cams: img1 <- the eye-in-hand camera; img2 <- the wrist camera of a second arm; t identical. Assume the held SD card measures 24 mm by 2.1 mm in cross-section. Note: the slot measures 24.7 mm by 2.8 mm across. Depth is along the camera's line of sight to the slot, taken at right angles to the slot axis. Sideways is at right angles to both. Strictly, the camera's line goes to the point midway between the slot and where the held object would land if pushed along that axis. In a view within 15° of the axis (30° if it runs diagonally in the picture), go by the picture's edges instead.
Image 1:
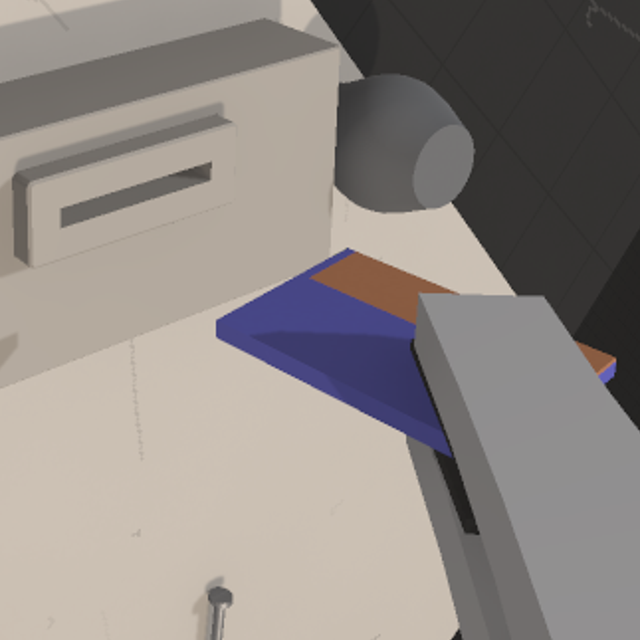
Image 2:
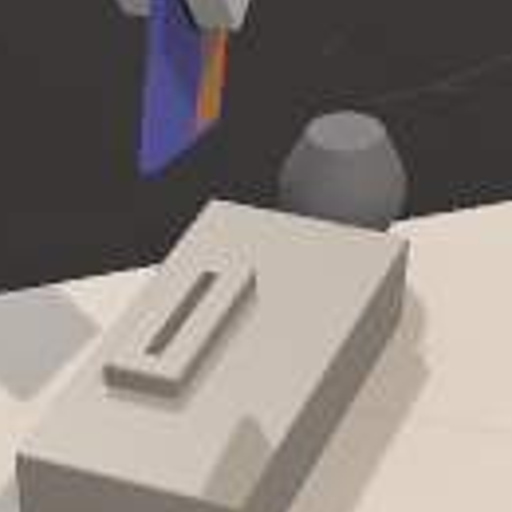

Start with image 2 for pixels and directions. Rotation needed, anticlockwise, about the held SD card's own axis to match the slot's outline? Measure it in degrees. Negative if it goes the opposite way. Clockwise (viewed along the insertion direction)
1
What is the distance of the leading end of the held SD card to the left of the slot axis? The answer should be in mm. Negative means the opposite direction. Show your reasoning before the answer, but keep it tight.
Leading end at x=180, y=147, slot at x=182, y=312
Gap along the axis ≈ 28.6 mm
Pushed straight in, it lands at x=179, y=317
Its miss has a component of 3.1 px to the left
Scale that way ≈ 6.44 px/mm
Offset = 3.1 / 6.44 = 0.5 mm
=> 0.5
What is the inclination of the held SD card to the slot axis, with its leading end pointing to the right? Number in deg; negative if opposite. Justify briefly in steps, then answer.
Leading end at x=180, y=147
10 mm back along its center line: x=185, y=76
If it were straight, that would be at x=180, y=81
The difference has a component of 5.0 px to the right
At about 7.1 px/mm, that's 5.0 / 7.1 = 0.7 mm
Its tail end leans asin(0.7 / 10) = 4° that way, so its leading end points to the left
=> -4
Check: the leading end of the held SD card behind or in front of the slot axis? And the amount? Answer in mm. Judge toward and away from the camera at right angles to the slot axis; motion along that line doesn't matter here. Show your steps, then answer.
Image 2: leading end at x=180, y=147, slot at x=182, y=312
Image 1: leading end at x=283, y=289, slot at x=138, y=193
Let g be the gap along the axis, d the offset away from image 2's camera, and s the offset to the right in image 2
s ≈ -0.5 mm
In image 2 it looks 23.3 mm out along the axis: 0.84 g + 0.54 d = 23.3
In image 1 it looks 0.9 mm across the axis (down is positive): -0.87 d + 0.49 s = 0.9
Solving: g = 28.6 mm, d = -1.3 mm
=> In front, 1.3 mm
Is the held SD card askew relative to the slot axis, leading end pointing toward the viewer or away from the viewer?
Toward
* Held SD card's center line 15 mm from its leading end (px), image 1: x=401, y=343
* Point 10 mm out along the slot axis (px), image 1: x=187, y=223
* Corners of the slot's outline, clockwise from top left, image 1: x=60, y=208, x=211, y=161, x=211, y=180, x=60, y=228
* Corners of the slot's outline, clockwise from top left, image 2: x=203, y=270, x=220, y=274, x=160, y=356, x=143, y=353
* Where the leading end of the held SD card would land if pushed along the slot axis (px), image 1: x=129, y=197
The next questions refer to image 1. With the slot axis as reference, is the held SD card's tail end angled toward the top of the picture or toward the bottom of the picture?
Up
